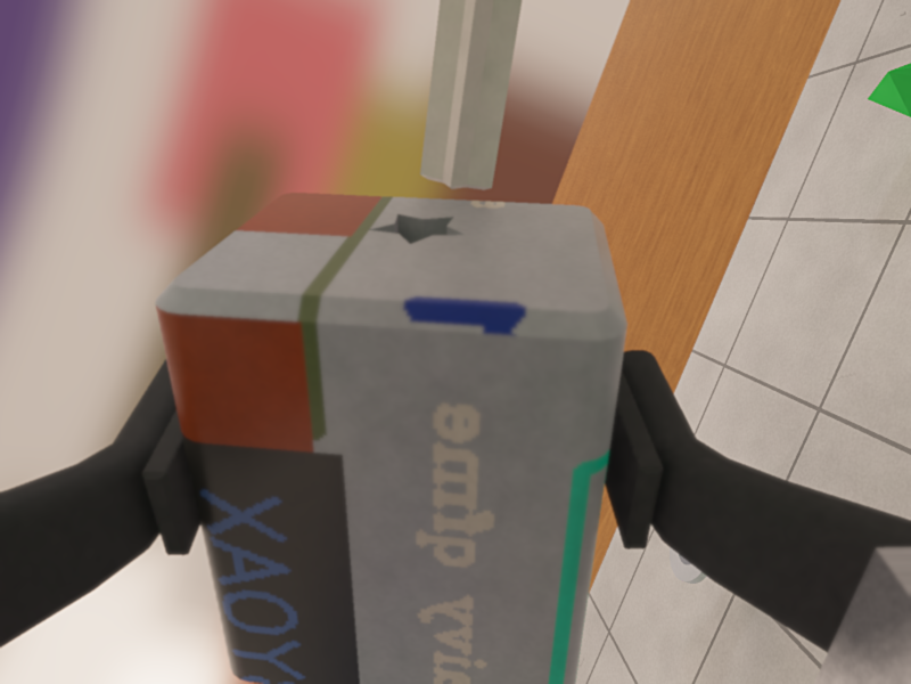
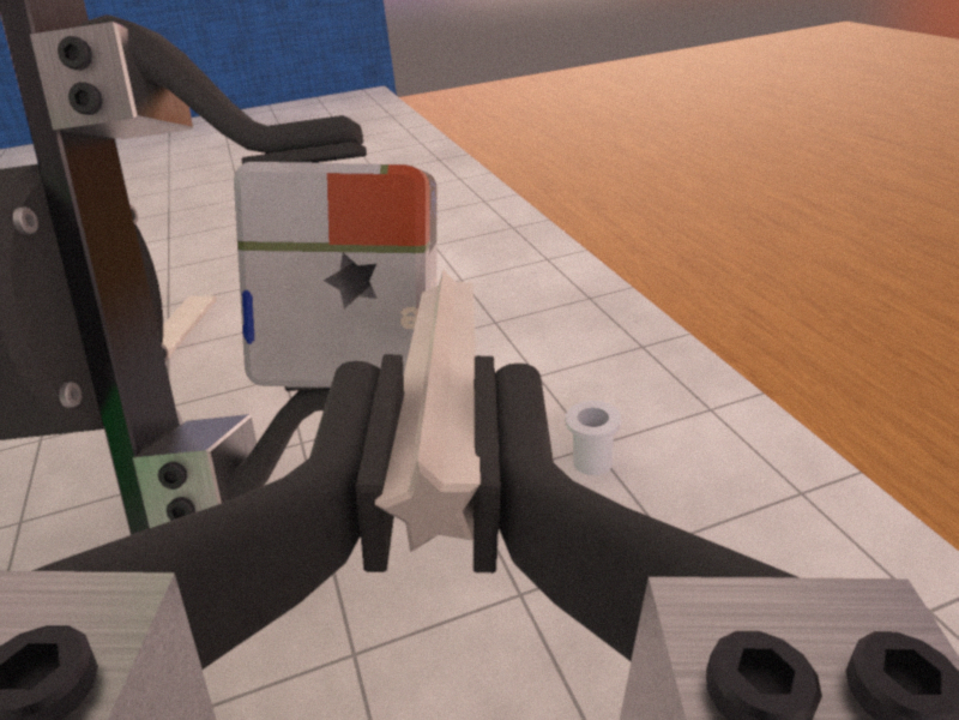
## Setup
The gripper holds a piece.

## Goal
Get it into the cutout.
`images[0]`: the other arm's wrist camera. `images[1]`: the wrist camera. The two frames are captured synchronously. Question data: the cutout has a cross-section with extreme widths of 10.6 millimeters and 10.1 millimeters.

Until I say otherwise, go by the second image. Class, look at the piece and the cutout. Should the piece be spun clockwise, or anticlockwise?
anticlockwise
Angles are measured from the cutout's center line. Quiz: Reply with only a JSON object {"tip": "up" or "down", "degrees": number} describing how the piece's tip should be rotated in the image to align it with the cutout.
{"tip": "down", "degrees": 7}
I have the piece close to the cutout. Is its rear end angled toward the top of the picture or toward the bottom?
Bottom
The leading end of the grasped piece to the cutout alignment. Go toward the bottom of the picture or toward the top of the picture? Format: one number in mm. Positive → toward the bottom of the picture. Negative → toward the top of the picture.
-2.5
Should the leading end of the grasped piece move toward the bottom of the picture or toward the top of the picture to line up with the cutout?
Up
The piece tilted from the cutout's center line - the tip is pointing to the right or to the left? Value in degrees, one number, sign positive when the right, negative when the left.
0
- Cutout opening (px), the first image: (419, 227)
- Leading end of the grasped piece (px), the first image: (457, 182)
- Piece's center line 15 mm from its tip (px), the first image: (474, 60)
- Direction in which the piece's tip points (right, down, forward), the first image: [-0.14, 0.88, 0.46]
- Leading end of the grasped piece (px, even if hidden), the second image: (449, 294)
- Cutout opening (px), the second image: (352, 280)
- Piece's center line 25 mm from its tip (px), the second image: (445, 337)
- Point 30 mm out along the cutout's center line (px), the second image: (320, 306)
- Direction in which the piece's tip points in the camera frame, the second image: [-0.02, -0.34, 0.94]
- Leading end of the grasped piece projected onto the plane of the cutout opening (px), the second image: (449, 294)
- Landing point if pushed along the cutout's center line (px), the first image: (457, 186)
